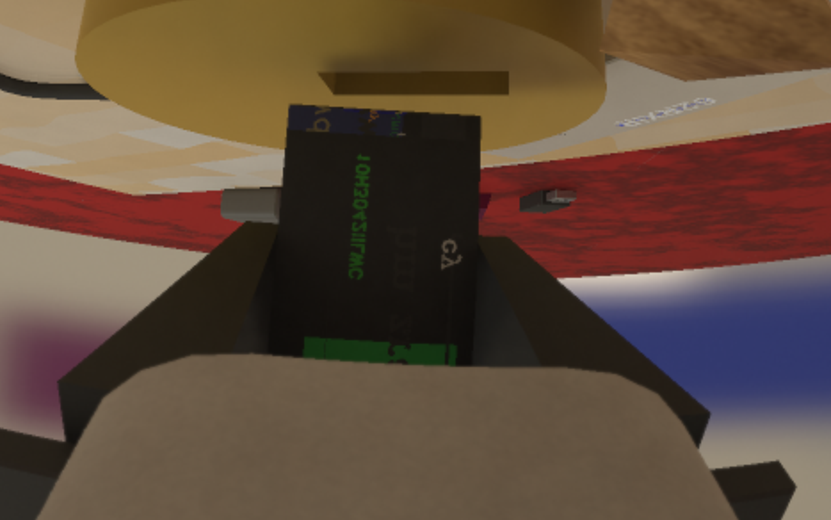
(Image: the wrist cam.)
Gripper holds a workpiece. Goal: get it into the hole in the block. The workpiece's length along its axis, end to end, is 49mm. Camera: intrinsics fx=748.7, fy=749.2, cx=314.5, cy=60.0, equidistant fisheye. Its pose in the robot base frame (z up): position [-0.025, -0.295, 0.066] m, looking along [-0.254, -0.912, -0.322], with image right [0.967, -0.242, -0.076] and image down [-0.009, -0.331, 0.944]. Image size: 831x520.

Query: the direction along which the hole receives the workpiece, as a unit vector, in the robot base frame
[0.00, 0.00, -1.00]
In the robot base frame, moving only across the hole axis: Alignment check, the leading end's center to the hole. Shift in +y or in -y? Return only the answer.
-y
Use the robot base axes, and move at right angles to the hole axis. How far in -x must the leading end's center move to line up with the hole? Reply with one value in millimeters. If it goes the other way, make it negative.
-5.5
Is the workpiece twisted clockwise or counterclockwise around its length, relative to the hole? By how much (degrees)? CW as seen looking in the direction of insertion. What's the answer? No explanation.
Clockwise, 12°
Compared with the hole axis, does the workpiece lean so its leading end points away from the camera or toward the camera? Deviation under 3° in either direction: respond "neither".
neither
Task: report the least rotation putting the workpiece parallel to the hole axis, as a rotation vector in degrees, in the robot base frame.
[1, 0, 0]
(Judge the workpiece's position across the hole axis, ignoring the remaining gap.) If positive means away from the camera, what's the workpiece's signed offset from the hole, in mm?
-3.4 mm
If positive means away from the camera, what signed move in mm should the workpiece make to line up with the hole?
+3.4 mm
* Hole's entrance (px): [416, 84]
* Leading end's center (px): [383, 119]
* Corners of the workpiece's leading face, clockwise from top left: [289, 103], [481, 115], [468, 133], [293, 122]
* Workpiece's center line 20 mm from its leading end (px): [377, 223]
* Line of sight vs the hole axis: 73°
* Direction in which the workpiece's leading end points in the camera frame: [0.08, -0.94, 0.33]
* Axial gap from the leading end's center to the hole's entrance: 8.4 mm
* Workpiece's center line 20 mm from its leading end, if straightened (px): [377, 223]
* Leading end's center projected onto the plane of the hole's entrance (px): [385, 77]
